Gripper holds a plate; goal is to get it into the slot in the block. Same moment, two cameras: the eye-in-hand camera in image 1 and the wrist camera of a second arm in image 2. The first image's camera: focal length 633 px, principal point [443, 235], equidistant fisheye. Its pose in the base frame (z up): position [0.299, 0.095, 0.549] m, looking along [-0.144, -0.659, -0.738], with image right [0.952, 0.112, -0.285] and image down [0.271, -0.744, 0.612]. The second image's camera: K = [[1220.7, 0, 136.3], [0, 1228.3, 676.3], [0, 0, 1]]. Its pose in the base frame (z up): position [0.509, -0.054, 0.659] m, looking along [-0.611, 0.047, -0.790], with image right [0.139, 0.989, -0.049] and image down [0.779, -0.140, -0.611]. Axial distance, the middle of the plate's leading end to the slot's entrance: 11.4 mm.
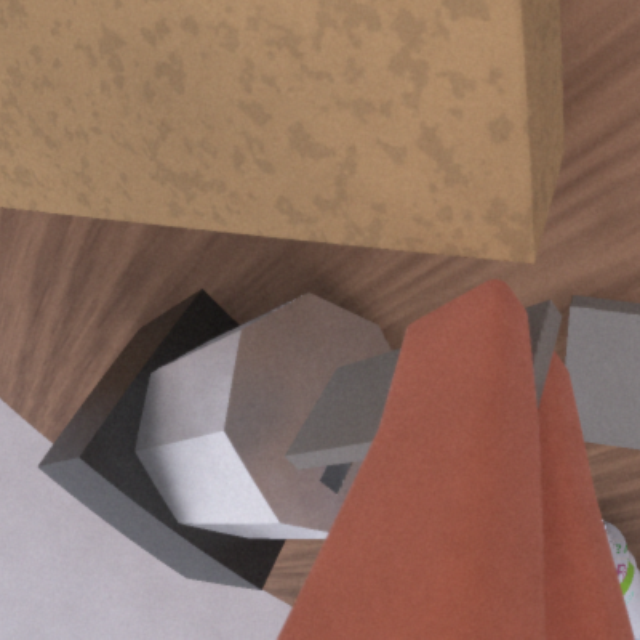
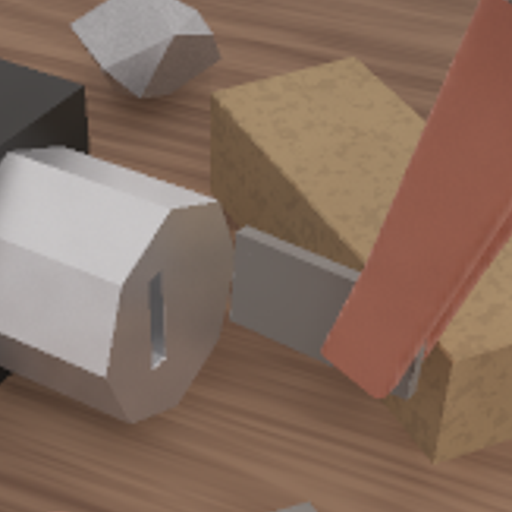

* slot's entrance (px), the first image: [350, 441]
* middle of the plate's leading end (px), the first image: [317, 416]
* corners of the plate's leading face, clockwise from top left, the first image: [336, 368], [347, 381], [297, 469], [283, 456]
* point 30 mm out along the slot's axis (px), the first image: [456, 419]
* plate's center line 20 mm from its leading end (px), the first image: [396, 398]
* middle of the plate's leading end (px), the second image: [237, 273]
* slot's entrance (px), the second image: [157, 321]
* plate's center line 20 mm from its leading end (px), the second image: [310, 305]
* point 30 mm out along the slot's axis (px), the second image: [268, 365]
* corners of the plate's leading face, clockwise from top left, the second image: [236, 232], [245, 225], [238, 312], [228, 319]
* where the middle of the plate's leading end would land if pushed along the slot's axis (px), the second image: [195, 258]
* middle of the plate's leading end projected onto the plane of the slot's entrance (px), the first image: [282, 424]
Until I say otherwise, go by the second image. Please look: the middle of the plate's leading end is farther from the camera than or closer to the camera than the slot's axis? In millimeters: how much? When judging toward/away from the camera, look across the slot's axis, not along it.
7.2 mm farther
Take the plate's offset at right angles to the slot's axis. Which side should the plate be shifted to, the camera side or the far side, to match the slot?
The camera side, 7.2 mm.
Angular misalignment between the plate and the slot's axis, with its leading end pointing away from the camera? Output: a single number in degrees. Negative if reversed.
1
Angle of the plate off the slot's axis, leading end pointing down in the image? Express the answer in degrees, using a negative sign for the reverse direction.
-3
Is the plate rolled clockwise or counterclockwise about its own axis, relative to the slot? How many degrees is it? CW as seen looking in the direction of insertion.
4 degrees clockwise
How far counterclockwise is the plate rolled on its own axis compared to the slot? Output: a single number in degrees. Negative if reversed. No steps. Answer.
-4
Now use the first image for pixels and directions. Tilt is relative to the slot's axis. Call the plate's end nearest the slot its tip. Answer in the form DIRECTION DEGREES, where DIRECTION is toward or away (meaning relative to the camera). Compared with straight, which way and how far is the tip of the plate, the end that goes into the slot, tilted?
toward 3
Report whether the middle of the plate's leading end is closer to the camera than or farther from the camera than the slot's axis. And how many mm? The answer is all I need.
16.3 mm closer
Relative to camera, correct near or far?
Far
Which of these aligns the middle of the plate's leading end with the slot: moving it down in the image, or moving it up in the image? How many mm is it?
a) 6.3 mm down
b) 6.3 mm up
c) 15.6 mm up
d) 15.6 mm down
a
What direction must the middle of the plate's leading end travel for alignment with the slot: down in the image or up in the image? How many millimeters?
6.3 mm down
